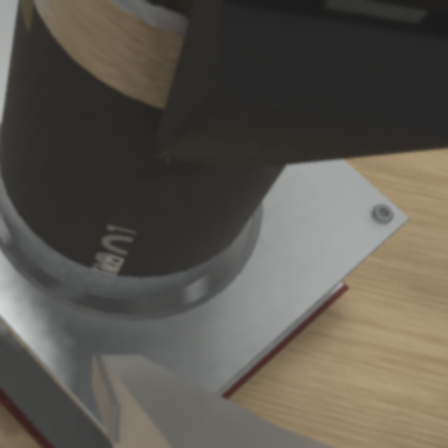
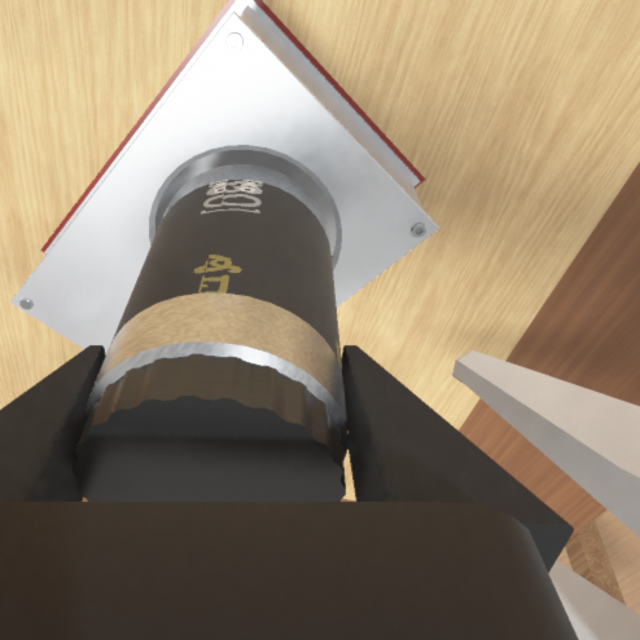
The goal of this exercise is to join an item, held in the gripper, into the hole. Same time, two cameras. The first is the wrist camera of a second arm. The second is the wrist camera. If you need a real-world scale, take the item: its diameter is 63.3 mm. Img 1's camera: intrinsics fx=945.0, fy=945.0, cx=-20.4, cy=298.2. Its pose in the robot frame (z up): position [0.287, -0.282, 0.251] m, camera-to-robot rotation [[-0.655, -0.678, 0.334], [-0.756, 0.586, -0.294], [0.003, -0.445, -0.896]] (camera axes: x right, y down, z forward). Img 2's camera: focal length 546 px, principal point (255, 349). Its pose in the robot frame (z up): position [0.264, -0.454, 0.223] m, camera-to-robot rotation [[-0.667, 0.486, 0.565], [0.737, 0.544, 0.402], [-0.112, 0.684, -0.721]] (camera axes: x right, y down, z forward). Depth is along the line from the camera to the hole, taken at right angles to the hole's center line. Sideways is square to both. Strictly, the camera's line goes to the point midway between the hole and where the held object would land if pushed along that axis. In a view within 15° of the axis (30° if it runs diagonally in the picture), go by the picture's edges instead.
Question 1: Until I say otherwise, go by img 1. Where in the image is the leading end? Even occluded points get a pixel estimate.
(118, 188)
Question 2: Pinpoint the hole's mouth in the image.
(122, 188)
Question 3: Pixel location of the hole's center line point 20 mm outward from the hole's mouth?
(138, 146)
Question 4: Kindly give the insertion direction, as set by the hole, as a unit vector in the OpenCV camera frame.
[-0.06, 0.39, 0.92]
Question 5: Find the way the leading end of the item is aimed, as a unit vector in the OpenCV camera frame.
[-0.06, 0.39, 0.92]
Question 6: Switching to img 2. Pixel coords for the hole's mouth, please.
(244, 241)
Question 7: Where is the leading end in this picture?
(245, 244)
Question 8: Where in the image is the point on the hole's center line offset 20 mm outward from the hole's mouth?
(240, 270)
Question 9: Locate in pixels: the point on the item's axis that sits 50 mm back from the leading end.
(233, 325)
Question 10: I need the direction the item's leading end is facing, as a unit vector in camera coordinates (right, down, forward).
[0.06, -0.64, 0.76]
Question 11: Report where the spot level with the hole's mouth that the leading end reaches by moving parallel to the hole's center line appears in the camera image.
(245, 244)
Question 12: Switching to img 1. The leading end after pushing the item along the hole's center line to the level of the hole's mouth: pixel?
(117, 188)
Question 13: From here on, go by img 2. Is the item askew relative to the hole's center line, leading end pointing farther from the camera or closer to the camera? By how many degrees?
0°
